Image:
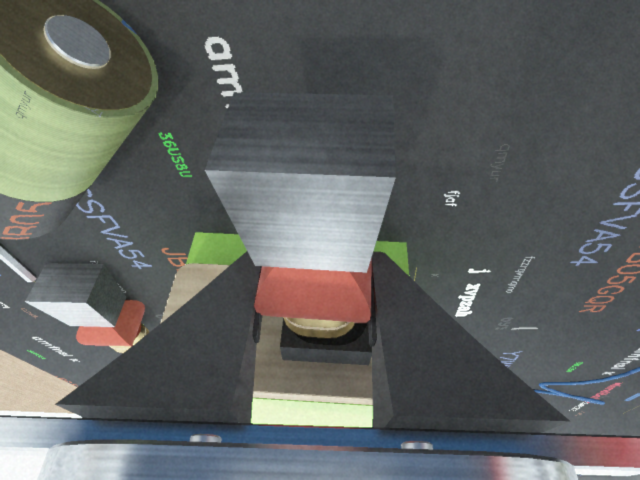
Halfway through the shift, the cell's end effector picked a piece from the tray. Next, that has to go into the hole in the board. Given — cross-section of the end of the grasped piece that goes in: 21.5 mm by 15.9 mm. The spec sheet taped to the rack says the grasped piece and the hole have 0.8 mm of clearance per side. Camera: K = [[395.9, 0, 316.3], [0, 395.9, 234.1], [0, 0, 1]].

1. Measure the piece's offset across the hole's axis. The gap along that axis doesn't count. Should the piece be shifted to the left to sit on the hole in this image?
No

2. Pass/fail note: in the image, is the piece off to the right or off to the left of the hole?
Off to the left

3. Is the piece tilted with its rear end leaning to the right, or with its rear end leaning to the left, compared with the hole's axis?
left

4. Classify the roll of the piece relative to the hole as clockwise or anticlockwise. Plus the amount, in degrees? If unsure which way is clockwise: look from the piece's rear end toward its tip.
clockwise, 2°

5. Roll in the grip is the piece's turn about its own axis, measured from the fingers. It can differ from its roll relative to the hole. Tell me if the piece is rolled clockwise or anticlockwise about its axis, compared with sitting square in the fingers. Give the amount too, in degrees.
clockwise, 4°

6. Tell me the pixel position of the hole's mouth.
x=327, y=315

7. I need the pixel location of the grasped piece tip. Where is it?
x=320, y=312

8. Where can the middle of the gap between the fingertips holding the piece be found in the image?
x=317, y=253

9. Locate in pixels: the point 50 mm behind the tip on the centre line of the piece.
x=310, y=195

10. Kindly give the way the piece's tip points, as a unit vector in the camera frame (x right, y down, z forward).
[0.04, 0.60, 0.80]

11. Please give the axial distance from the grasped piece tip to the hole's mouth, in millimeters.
1.8 mm

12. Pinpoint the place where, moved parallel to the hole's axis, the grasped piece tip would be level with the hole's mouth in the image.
x=320, y=314

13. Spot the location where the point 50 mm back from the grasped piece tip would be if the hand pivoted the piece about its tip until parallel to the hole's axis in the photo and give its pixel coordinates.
x=321, y=196
